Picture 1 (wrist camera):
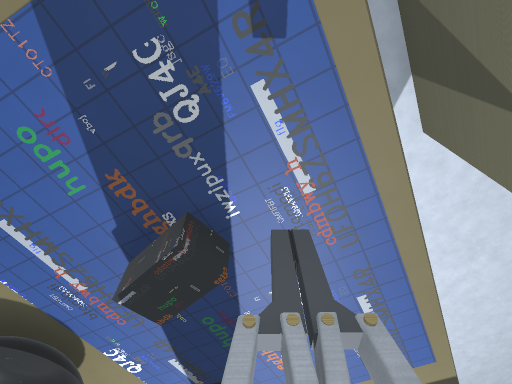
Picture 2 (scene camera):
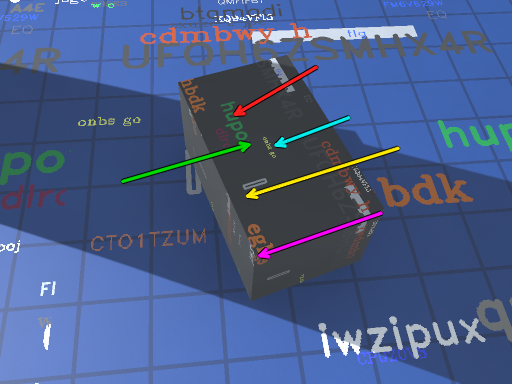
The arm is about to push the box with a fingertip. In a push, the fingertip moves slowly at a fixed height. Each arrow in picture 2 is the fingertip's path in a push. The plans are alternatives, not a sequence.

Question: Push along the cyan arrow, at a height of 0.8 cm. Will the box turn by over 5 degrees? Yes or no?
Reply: Yes

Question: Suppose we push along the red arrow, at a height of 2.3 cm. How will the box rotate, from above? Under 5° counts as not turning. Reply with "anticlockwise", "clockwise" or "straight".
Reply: anticlockwise
